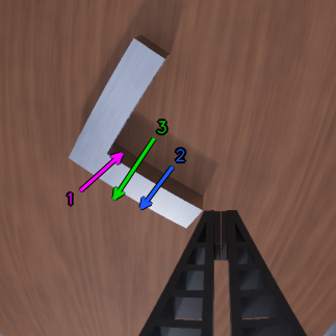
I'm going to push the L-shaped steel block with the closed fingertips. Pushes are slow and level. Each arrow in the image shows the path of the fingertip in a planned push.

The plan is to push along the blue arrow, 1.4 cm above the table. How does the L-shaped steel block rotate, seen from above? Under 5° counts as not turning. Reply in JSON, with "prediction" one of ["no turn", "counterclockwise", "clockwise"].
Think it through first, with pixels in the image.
The push goes from (172, 167) to (141, 207).
In the image, it goes mostly down.
The center of mass is at (130, 145).
The push's line passes right of the center of mass.
Pushing down, right of the center of mass, turns it clockwise.
Answer: {"prediction": "clockwise"}
